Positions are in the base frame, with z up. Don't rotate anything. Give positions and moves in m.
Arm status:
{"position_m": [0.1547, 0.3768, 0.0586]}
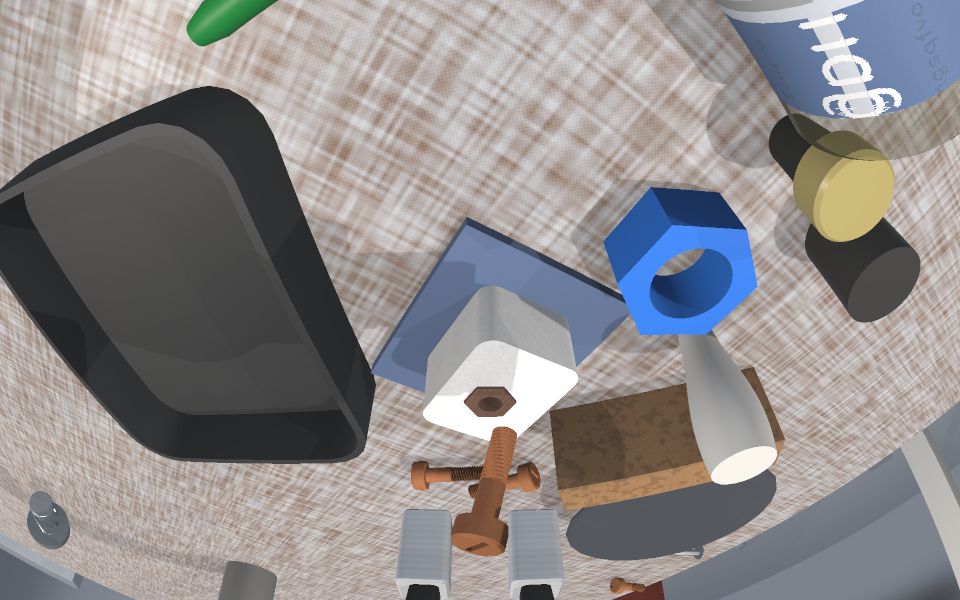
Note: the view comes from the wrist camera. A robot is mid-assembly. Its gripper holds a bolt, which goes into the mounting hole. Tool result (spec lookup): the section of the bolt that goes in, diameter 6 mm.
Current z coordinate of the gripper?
0.0586
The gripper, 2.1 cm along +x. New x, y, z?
[0.1757, 0.3768, 0.0586]
